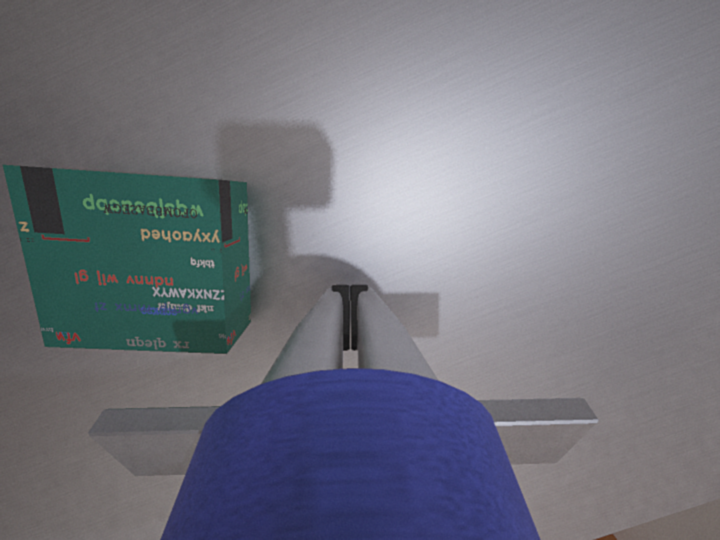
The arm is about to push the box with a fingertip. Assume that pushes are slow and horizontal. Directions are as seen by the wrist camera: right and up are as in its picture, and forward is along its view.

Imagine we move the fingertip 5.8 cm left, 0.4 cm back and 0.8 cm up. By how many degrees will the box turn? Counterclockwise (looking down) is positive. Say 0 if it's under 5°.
0

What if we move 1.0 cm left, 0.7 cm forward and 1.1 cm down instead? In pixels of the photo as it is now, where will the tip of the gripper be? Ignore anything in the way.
[326, 317]

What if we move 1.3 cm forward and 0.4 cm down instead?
[350, 298]
